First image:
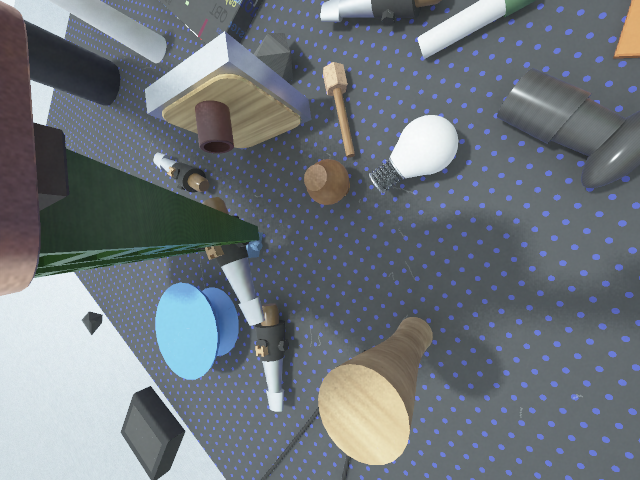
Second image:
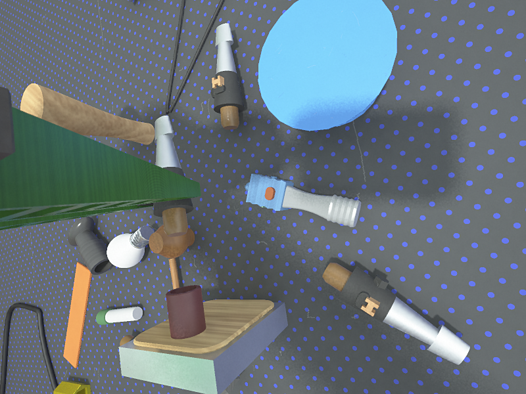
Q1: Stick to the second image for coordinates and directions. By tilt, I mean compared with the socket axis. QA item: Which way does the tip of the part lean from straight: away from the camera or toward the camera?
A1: The tip leans 13° toward the camera.
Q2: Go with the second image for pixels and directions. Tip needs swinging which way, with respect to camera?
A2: Away from the camera.
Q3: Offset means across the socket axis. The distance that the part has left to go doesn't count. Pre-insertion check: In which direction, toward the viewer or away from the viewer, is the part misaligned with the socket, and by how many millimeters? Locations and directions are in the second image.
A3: Toward the viewer, 6.1 mm
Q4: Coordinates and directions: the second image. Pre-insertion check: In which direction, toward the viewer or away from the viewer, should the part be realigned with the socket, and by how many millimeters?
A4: Away from the viewer, 6.1 mm
